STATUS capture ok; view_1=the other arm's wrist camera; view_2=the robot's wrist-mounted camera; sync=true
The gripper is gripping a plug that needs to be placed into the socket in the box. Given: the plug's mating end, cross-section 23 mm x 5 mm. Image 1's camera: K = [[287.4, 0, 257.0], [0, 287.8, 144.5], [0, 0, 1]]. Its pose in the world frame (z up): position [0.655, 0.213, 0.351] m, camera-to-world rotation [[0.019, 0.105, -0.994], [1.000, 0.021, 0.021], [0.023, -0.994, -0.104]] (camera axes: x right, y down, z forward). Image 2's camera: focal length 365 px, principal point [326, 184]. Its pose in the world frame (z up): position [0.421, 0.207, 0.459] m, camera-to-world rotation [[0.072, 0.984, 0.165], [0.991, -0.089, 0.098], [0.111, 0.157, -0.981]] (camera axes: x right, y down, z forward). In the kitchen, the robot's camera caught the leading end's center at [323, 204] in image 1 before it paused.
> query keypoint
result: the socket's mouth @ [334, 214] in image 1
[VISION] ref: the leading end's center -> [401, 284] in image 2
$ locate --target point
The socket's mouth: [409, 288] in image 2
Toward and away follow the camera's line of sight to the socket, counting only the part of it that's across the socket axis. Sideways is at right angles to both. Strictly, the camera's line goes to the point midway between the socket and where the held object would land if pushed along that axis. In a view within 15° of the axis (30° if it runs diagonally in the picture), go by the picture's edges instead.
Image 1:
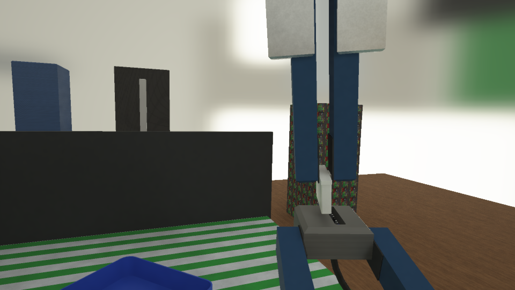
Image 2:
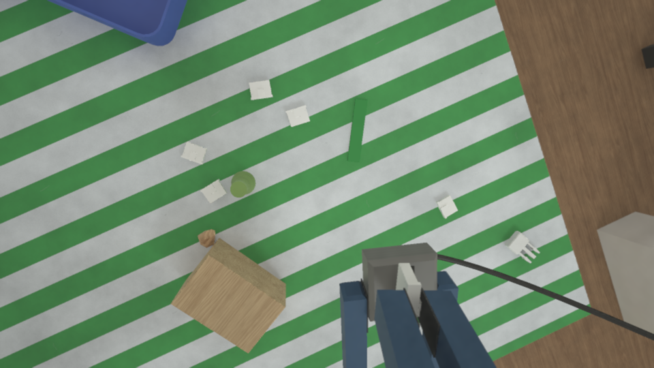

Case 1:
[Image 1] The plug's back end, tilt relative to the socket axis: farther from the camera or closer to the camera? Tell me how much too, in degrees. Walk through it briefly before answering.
Leading end at [323, 204]
10 mm back along its center line: [323, 187]
If it were straight, that would be at [324, 187]
The difference has a component of 0.6 px closer to the camera
At about 0.56 px/mm, that's 0.6 / 0.56 = 1.1 mm
Its back end leans asin(1.1 / 10) = 6° that way, so its leading end points farther from the camera
So: Closer, 6°

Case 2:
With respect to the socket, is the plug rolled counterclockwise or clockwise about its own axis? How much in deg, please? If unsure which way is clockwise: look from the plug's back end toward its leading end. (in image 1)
Clockwise, 5°

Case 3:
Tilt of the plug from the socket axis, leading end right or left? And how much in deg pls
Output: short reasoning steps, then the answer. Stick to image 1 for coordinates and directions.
Leading end at [323, 204]
10 mm back along its center line: [323, 187]
If it were straight, that would be at [324, 187]
The difference has a component of 1.1 px left
At about 1.86 px/mm, that's 1.1 / 1.86 = 0.6 mm
Its back end leans asin(0.6 / 10) = 3° that way, so its leading end points right
So: Right, 3°

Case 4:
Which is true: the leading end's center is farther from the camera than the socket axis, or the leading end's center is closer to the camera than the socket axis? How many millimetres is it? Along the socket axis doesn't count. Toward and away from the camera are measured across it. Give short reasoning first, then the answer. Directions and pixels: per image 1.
Image 1: leading end at [323, 204], socket at [334, 214]
Image 2: leading end at [401, 284], socket at [409, 288]
Let g be the gap along the axis, d the offset away from image 1's camera, and s the offset to the right in image 1
s ≈ -6.2 mm
In image 1 it looks 5.0 mm out along the axis: 0.92 g + 0.39 d + 0.01 s = 5.0
In image 2 it looks -3.3 mm out along the axis: 0.57 g - 0.58 d + 0.58 s = -3.3
Solving: g = 4.0 mm, d = 3.5 mm
So: Farther, 3.5 mm
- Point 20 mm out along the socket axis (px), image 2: [424, 311]
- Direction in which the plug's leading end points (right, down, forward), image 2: [-0.03, -0.31, 0.95]
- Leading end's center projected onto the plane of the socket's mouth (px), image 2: [398, 280]
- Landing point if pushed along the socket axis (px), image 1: [322, 211]

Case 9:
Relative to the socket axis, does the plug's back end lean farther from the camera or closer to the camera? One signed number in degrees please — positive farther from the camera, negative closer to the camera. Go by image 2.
2
